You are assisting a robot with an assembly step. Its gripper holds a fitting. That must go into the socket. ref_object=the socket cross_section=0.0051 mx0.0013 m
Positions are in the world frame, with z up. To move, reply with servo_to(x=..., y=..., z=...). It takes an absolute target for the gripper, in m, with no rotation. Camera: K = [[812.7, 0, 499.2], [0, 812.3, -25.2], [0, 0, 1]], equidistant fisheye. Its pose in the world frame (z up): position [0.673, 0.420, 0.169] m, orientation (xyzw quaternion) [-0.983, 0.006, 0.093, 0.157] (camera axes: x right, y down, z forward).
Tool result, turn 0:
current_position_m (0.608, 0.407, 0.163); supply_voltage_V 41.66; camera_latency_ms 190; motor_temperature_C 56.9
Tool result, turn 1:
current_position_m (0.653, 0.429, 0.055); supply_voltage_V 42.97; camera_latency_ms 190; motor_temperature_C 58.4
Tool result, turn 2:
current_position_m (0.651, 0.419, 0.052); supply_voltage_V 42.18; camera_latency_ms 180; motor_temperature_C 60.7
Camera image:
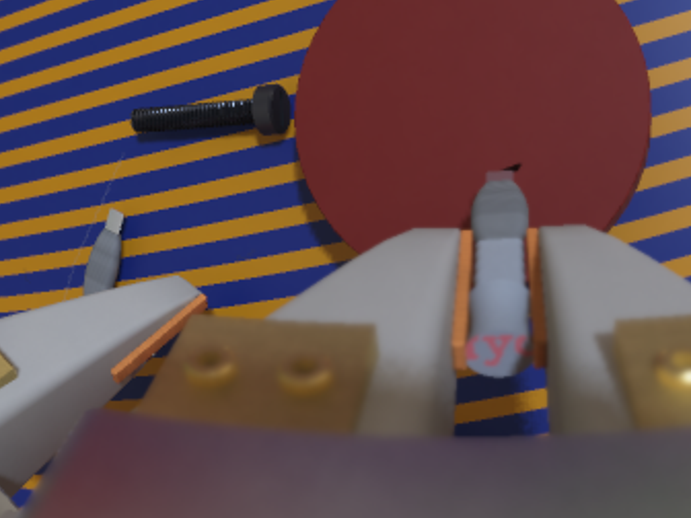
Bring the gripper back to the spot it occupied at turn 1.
servo_to(x=0.653, y=0.429, z=0.055)
